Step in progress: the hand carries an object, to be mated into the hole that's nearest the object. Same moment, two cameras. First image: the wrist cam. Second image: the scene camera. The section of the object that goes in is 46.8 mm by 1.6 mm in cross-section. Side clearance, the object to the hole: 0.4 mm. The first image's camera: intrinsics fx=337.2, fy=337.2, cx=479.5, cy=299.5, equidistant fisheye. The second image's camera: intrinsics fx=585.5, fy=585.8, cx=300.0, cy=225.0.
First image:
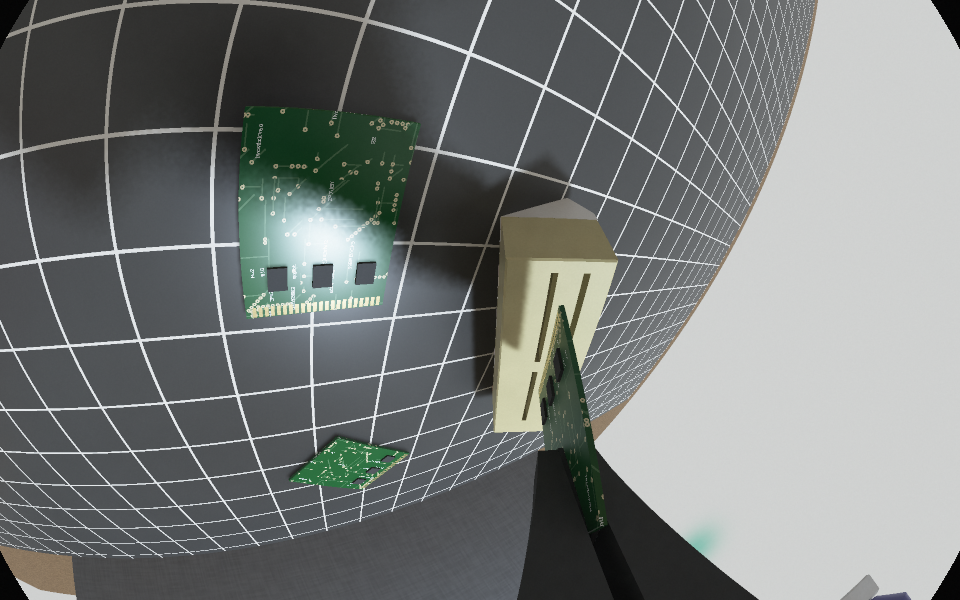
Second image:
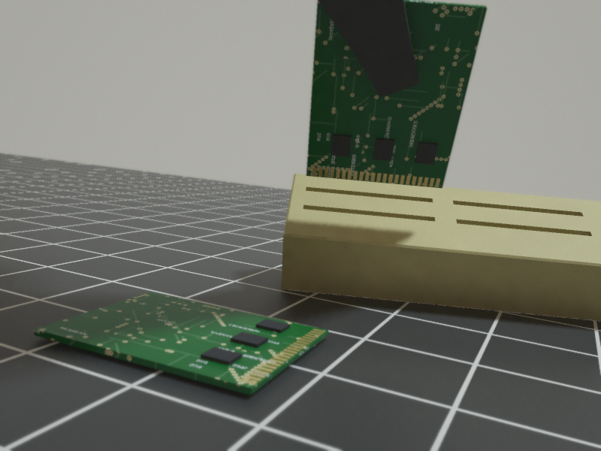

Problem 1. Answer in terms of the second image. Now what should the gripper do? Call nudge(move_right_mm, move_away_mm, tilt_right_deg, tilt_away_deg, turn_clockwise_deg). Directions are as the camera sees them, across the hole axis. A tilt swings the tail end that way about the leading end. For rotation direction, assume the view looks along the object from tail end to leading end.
nudge(0.0, 0.4, 0, 0, 0)
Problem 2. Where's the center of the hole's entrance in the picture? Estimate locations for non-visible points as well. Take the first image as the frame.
x=545, y=323
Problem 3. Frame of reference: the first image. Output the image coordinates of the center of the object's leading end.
x=549, y=354
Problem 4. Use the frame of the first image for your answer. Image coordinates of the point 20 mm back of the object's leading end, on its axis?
x=557, y=404
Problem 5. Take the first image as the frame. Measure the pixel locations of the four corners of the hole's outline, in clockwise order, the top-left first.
x=551, y=272, x=558, y=272, x=540, y=361, x=534, y=361
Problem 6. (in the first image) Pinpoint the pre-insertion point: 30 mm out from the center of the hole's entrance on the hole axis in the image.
x=557, y=392
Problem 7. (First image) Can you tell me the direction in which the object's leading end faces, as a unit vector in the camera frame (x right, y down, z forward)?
[0.00, -0.68, 0.73]
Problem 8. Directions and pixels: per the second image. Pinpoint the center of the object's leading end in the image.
x=373, y=181
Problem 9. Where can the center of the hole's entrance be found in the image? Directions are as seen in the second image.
x=368, y=213
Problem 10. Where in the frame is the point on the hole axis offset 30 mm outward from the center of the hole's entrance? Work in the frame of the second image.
x=379, y=141
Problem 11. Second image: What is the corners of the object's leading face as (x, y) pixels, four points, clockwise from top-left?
x=307, y=173, x=440, y=185, x=441, y=188, x=307, y=176
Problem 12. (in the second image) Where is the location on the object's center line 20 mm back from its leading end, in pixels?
x=381, y=130
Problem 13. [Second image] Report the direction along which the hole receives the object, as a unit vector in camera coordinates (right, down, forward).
[-0.05, 0.77, 0.64]
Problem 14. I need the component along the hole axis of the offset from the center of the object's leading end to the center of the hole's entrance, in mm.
14.5
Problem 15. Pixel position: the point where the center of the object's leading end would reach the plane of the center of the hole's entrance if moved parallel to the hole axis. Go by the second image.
x=368, y=213
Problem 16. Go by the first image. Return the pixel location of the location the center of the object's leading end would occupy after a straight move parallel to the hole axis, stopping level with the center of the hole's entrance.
x=544, y=323
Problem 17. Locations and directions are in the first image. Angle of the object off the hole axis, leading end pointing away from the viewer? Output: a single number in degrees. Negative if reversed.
0
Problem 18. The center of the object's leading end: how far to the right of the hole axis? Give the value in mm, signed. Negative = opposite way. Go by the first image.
-0.4
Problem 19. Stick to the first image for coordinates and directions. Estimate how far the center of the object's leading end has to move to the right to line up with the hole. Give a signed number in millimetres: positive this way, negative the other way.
0.4
